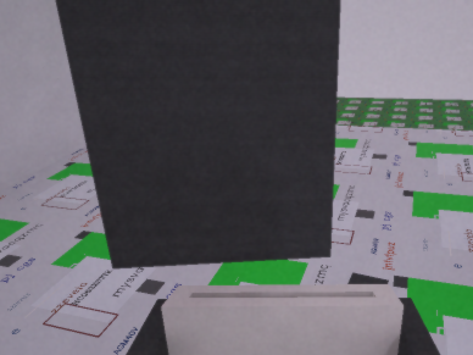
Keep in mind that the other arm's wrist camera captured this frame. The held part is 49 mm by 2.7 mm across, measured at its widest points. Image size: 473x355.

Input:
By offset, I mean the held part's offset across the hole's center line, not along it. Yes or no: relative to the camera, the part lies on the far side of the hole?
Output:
No
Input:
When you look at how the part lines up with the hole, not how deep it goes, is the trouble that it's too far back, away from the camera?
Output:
No
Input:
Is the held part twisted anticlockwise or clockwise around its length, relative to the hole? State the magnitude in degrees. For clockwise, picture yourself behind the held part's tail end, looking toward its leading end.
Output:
9° anticlockwise
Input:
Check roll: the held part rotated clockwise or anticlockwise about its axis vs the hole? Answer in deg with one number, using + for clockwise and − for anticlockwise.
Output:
-9
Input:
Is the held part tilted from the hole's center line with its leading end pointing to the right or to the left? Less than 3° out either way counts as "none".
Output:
none
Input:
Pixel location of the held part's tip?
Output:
(225, 261)
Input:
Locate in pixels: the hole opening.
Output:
(281, 294)
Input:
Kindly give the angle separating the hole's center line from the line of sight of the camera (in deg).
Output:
67
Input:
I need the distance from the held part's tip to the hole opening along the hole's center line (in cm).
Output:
1.30
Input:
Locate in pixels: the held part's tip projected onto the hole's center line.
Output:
(280, 248)
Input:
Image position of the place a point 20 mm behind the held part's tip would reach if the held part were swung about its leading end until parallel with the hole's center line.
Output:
(217, 169)
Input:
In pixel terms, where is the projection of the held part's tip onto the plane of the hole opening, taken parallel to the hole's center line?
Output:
(229, 312)
